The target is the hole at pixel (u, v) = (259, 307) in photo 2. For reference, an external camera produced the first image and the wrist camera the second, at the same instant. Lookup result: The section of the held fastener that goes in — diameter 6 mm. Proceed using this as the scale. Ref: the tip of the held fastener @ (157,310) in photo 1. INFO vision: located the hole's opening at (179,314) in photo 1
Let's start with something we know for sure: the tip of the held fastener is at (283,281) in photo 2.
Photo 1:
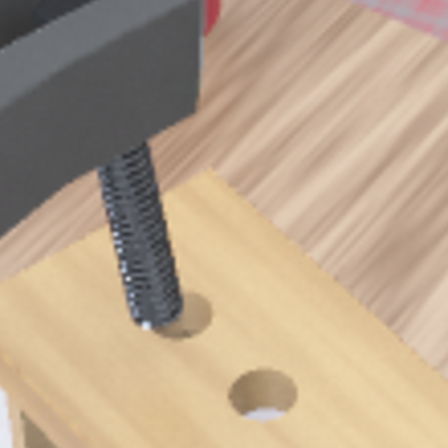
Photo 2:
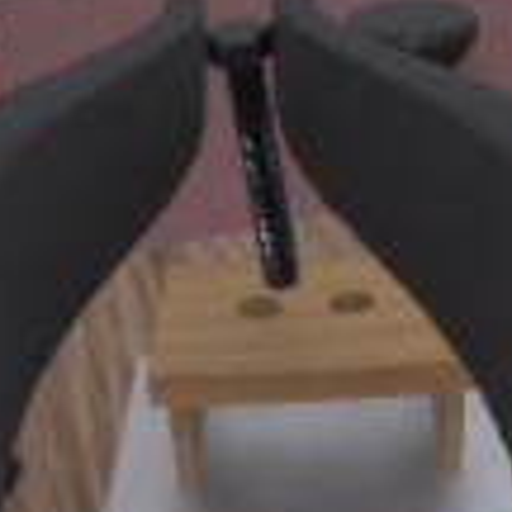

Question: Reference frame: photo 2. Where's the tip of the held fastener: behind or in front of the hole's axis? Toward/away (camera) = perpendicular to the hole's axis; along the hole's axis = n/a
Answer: In front

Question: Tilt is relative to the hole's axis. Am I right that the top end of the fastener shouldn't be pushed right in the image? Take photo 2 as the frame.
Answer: No

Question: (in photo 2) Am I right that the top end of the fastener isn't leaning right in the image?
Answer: Yes

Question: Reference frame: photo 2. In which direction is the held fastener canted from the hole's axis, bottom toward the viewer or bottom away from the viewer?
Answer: Away

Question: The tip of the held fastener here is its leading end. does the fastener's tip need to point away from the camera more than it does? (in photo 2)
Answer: no

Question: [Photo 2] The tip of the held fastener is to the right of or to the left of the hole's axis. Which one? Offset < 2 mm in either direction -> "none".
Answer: Right

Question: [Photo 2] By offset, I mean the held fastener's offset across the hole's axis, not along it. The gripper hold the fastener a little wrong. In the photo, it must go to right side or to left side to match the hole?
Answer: Left side
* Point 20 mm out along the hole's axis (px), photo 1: (169,185)
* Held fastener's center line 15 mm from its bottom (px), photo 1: (134,208)
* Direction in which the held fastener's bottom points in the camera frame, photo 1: [0.07, 0.75, 0.66]
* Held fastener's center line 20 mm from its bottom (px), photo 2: (263,171)
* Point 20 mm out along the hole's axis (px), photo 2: (250,200)
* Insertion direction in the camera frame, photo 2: [0.09, 0.96, 0.26]
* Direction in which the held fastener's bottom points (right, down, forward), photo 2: [0.18, 0.93, 0.31]
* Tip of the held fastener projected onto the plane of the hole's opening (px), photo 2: (286,324)
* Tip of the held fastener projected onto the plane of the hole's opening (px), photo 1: (161,361)

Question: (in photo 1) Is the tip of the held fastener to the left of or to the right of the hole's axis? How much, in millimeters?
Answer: 2.4 mm left

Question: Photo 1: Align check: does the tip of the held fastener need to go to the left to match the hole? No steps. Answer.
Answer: No
